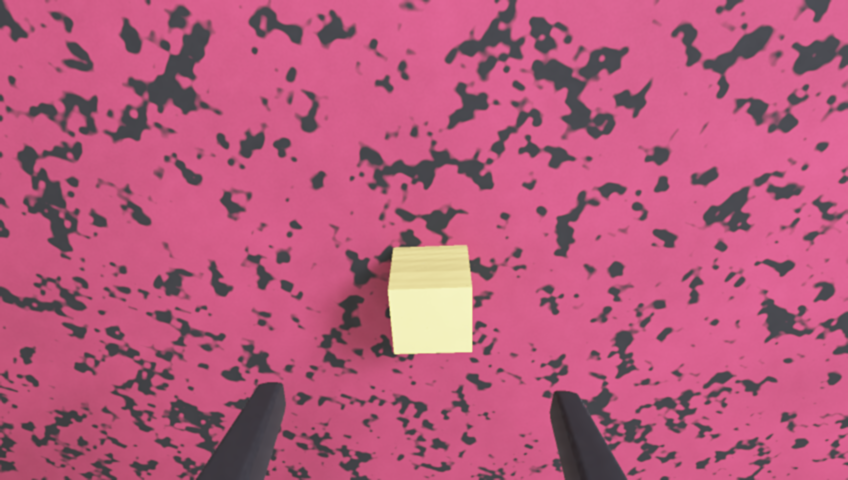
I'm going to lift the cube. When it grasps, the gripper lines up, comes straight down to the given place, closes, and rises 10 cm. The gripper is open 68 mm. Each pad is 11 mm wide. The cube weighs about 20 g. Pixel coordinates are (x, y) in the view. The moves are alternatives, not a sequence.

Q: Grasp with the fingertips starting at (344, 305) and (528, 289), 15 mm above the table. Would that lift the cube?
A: Yes.

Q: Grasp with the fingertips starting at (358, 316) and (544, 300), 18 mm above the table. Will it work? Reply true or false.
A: true

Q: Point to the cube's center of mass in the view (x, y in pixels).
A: (431, 298)

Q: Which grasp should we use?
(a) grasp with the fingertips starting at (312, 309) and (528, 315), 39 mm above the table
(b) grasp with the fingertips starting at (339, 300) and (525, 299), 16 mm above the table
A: (b)

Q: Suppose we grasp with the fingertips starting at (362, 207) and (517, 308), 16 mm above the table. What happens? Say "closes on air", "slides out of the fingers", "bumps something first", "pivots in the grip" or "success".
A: slides out of the fingers

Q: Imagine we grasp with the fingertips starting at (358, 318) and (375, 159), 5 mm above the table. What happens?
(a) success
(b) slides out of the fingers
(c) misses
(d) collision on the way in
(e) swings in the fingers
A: c

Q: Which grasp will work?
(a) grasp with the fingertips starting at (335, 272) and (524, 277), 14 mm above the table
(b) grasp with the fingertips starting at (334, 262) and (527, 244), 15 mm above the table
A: (a)

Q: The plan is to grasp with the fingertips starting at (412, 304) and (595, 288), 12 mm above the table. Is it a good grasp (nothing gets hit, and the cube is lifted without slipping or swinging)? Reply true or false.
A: false

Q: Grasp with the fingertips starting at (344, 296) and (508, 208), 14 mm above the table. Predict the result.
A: It slips out as the fingers close.
